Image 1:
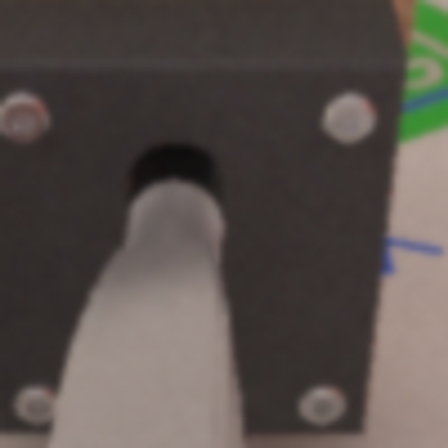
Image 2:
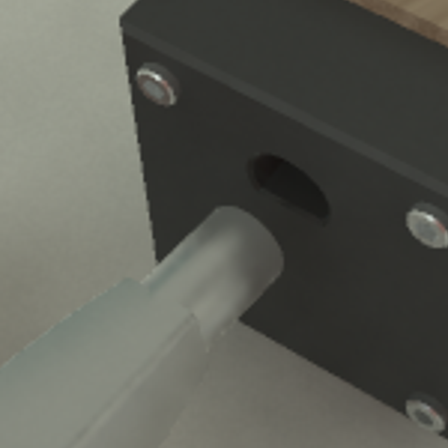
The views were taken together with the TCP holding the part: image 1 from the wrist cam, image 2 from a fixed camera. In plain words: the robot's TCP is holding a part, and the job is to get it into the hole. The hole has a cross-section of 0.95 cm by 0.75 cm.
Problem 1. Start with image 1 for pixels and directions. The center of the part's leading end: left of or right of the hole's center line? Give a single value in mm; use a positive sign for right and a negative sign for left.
0

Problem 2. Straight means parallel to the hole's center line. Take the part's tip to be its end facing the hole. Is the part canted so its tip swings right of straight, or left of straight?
Right

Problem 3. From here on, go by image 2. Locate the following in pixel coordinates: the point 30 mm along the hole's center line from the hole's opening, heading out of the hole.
(110, 410)

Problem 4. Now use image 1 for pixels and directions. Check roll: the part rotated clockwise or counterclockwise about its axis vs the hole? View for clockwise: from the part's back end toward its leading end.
Counterclockwise

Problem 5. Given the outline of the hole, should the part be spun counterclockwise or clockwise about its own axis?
Clockwise

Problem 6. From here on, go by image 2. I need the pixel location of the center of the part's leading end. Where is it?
(249, 240)

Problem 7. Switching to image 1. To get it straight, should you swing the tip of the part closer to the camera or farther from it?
closer

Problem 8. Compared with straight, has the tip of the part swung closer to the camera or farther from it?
farther

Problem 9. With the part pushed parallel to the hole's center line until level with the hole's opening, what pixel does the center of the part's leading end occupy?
(174, 188)

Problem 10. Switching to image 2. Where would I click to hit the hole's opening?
(288, 191)

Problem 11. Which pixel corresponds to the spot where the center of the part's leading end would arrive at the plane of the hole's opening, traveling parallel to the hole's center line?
(288, 191)

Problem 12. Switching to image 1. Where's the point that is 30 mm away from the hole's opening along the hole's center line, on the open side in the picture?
(179, 354)

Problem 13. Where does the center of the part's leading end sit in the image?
(175, 223)

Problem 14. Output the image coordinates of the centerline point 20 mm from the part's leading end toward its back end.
(165, 325)

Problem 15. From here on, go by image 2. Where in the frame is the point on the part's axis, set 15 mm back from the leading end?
(152, 339)

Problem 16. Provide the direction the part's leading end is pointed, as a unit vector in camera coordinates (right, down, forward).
[0.63, -0.56, 0.54]

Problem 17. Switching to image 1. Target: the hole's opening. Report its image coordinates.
(174, 187)
